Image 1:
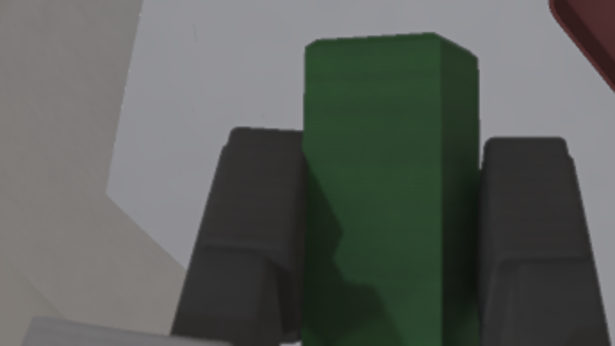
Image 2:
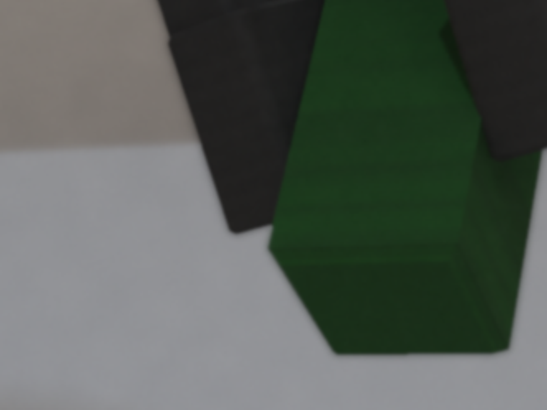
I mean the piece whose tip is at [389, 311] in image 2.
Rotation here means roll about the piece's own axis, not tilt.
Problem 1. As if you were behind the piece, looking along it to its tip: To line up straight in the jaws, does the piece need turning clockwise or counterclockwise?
clockwise
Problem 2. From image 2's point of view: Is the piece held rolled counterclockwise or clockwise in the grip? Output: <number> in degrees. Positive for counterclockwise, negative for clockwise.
-20
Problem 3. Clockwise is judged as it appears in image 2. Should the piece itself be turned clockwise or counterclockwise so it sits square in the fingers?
counterclockwise
